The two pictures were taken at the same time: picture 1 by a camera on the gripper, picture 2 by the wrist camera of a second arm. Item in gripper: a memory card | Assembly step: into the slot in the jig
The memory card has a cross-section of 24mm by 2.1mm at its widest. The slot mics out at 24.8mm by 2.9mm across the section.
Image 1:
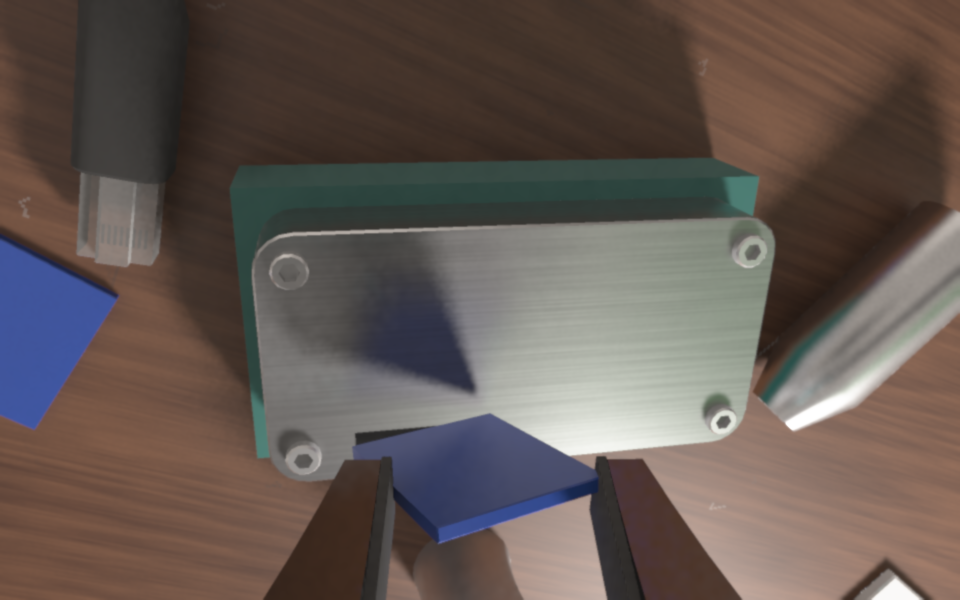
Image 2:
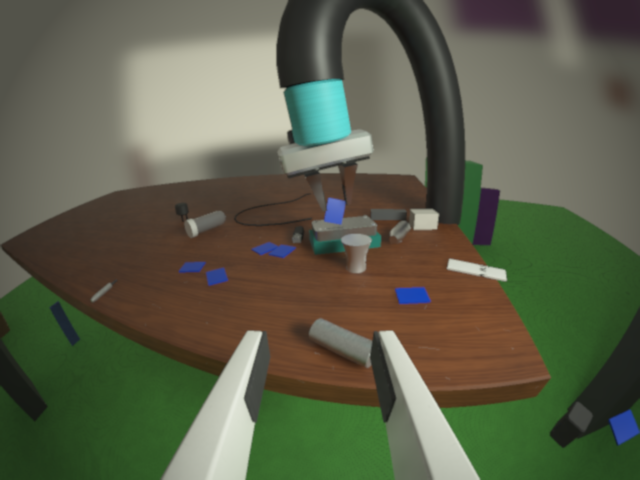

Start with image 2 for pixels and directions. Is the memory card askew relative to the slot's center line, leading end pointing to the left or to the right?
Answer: Left
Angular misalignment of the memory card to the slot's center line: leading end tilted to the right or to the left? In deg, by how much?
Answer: 12° left
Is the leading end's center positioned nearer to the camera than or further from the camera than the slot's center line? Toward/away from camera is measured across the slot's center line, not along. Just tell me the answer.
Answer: Further
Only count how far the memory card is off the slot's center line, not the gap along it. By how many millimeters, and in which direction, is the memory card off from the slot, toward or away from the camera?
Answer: 3 mm away from the camera
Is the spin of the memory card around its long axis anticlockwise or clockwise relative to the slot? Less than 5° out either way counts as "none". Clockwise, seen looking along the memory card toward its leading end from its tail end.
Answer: none
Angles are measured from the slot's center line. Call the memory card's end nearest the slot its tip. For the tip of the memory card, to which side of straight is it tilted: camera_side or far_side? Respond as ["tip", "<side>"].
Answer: ["tip", "camera_side"]
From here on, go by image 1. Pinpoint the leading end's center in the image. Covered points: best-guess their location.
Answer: [424, 434]
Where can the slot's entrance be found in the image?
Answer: [429, 434]
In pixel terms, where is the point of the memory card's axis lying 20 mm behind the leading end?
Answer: [481, 475]
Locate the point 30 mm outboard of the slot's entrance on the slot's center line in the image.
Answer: [461, 555]
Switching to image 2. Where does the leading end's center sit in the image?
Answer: [332, 223]
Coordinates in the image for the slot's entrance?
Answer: [334, 227]
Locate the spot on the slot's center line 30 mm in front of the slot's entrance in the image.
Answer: [333, 206]
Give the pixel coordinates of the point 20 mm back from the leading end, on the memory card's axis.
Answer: [335, 208]
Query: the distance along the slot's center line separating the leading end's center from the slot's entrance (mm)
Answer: 6
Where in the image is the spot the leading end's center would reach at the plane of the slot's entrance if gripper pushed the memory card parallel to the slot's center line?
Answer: [332, 227]
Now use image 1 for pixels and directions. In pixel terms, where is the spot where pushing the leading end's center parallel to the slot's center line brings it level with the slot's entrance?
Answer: [419, 416]
